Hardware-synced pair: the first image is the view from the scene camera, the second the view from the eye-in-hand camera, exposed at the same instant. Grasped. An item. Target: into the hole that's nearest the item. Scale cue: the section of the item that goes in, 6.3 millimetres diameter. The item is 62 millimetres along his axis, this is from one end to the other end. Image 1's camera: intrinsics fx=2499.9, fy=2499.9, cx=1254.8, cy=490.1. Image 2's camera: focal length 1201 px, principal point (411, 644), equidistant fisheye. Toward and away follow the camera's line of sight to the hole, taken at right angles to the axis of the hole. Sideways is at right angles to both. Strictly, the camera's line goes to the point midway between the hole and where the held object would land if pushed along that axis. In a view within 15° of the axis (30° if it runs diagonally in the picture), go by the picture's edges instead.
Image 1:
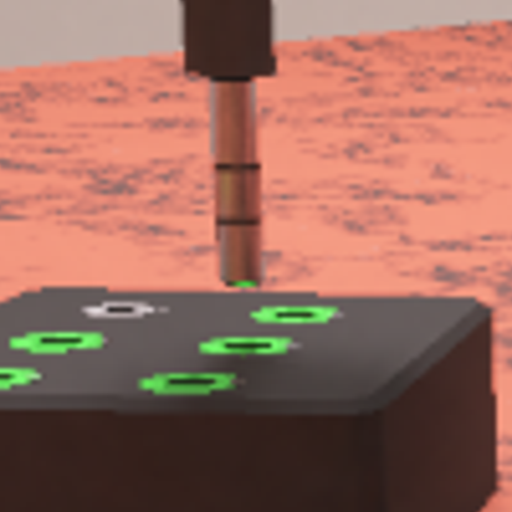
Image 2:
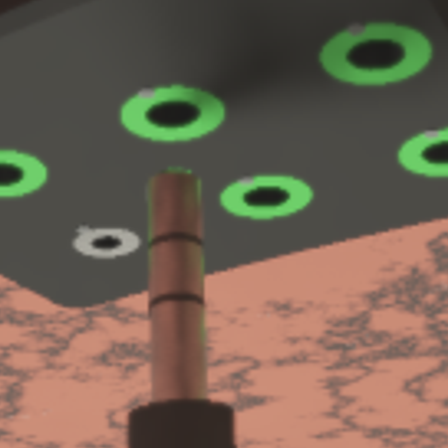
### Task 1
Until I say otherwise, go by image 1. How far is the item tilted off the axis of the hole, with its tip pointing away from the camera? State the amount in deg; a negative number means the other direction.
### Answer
0.0

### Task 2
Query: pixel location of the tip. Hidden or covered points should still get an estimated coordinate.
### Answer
(242, 284)

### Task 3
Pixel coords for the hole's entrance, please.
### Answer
(246, 346)

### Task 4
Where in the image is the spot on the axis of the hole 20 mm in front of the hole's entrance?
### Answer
(238, 208)

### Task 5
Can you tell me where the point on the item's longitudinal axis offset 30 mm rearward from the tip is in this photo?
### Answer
(230, 73)

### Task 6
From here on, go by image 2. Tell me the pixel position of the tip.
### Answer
(174, 177)

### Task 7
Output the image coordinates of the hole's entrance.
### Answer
(172, 114)

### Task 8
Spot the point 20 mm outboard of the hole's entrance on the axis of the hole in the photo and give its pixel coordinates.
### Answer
(175, 259)

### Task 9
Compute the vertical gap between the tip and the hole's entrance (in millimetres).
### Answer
9 mm

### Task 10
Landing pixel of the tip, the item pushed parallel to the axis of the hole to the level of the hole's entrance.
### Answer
(173, 114)

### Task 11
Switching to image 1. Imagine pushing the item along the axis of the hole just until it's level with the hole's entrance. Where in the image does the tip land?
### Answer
(246, 346)
